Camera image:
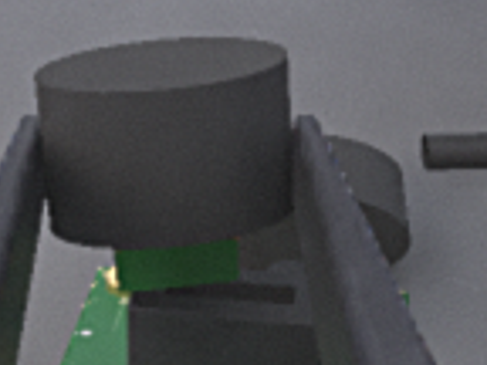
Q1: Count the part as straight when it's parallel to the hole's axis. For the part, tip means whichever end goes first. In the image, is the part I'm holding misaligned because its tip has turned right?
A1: Yes

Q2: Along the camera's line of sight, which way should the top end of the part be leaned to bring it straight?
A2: Away from the camera

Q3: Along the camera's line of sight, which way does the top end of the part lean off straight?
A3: Toward the camera

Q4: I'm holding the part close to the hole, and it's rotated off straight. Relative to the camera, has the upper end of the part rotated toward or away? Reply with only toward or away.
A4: toward

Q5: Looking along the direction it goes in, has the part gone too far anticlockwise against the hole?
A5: Yes

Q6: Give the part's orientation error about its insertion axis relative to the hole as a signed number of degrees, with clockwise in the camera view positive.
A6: -13°

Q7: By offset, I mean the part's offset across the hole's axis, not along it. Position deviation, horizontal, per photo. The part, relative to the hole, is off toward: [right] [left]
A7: Left

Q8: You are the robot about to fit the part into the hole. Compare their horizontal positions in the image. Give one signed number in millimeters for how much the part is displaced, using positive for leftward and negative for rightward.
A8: +6.6 mm

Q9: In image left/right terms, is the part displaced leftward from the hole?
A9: Yes

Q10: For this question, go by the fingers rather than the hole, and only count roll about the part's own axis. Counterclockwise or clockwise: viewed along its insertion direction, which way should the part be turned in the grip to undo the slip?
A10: It should be turned clockwise in the grip.

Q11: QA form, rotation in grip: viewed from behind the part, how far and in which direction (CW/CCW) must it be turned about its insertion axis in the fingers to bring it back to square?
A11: 5° CW
